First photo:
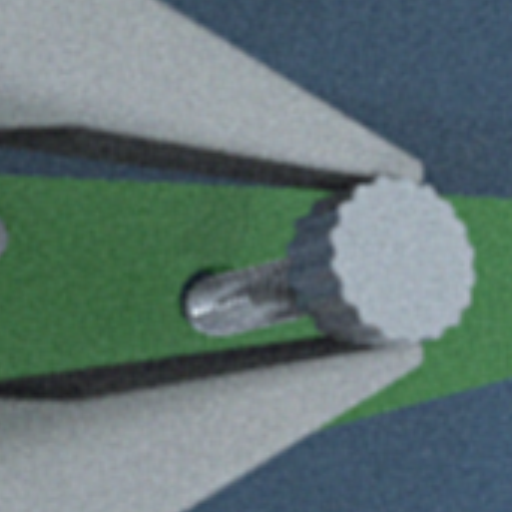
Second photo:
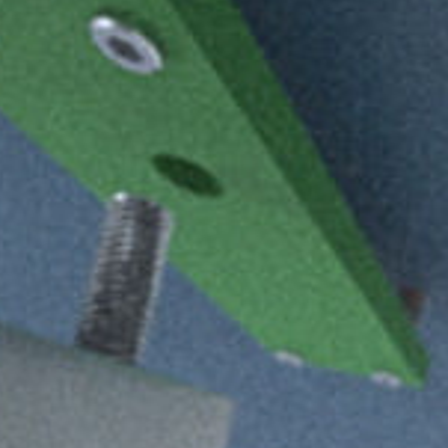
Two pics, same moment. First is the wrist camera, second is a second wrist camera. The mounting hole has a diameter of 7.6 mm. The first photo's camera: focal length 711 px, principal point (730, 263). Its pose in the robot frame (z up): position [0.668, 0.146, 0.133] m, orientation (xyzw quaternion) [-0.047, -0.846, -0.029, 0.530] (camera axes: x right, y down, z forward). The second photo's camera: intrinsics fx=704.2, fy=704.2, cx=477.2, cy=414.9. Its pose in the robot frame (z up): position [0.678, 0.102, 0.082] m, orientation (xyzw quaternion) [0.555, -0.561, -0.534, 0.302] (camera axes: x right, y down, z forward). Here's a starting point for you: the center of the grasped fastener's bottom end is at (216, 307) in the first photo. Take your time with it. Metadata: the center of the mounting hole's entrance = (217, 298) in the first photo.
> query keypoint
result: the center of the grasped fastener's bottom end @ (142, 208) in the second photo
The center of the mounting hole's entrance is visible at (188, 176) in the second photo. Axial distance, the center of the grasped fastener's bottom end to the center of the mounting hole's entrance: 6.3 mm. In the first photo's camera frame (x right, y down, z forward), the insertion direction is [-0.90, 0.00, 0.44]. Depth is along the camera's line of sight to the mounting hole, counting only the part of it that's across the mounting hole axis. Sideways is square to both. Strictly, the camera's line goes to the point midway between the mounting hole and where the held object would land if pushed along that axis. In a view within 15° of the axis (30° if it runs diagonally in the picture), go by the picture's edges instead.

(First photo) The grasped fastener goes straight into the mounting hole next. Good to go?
No. Tilt the grasped fastener's tail end 10° down in the image, pivoting on its tip. Move the grasped fastener 1.0 mm up in the image and 3.4 mm farther from the camera. Then push it straight in.
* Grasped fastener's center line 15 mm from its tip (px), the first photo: (307, 284)
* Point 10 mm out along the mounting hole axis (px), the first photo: (272, 300)
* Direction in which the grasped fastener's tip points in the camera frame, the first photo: [-0.89, 0.17, 0.43]
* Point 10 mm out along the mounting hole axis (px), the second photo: (153, 259)
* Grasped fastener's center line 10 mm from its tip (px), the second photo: (120, 300)
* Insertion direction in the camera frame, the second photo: [0.26, -0.94, 0.25]
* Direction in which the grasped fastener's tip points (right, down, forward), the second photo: [0.09, -0.96, 0.27]
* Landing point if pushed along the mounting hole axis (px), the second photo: (165, 155)
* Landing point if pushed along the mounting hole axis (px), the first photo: (181, 305)
